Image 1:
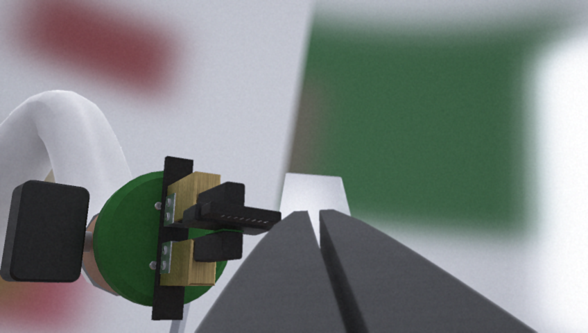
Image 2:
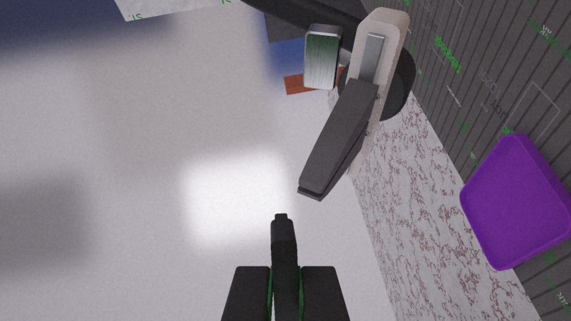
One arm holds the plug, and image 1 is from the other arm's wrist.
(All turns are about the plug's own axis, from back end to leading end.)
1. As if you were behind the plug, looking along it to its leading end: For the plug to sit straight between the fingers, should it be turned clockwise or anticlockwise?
Clockwise
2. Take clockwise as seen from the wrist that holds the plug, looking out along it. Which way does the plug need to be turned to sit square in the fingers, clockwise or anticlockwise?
Clockwise
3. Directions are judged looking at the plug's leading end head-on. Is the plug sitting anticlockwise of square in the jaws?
No
